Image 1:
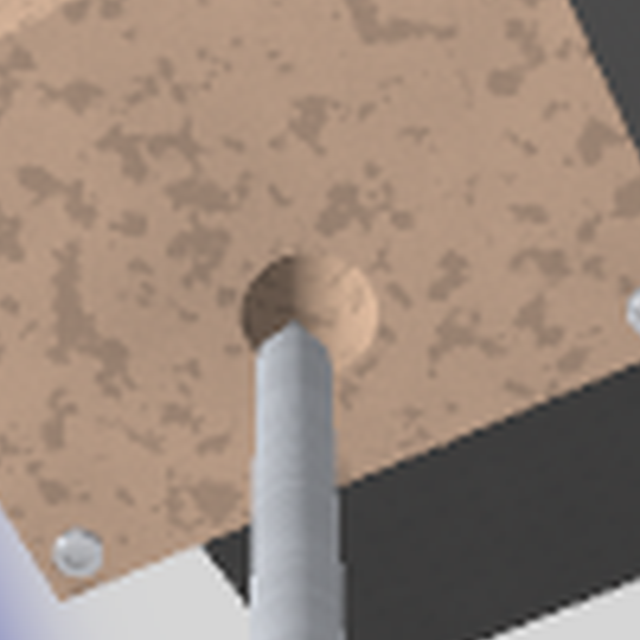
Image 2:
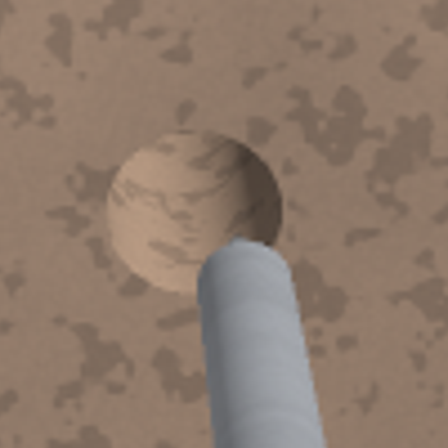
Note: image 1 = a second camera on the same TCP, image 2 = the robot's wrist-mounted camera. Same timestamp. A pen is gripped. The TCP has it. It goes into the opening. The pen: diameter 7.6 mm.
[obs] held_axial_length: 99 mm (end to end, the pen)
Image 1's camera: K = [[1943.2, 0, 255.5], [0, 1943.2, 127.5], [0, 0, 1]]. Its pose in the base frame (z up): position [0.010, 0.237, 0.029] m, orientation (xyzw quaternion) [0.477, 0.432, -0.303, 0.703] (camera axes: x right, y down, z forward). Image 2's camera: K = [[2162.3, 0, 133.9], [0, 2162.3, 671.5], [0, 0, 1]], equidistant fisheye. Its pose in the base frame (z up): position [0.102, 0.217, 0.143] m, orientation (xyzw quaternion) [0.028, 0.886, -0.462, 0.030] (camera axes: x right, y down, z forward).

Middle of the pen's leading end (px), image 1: [293, 322]
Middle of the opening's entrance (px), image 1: [309, 315]
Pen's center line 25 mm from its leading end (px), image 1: [294, 442]
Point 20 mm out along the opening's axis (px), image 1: [311, 404]
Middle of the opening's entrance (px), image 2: [194, 213]
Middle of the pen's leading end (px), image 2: [237, 239]
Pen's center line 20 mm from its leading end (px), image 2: [253, 344]
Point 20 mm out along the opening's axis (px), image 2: [206, 312]
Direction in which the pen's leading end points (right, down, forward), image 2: [-0.02, -0.57, 0.82]
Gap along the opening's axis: 0.7 cm
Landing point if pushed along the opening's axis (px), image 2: [231, 206]
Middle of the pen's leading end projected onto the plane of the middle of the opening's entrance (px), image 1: [293, 292]
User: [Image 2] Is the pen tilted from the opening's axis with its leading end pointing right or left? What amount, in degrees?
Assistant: 0°
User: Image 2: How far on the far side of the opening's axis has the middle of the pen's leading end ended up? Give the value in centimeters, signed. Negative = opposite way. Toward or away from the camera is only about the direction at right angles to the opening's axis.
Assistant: 0.0
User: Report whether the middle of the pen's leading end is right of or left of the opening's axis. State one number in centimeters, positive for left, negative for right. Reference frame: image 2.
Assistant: -0.3
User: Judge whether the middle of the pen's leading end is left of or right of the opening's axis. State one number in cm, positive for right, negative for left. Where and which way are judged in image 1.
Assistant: -0.2
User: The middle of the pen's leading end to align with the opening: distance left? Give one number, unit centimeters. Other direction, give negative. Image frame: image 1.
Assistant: -0.2
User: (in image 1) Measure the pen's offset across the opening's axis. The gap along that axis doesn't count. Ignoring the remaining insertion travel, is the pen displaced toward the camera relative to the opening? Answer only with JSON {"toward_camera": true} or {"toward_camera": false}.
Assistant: {"toward_camera": true}
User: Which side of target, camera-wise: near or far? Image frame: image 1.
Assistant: Near.
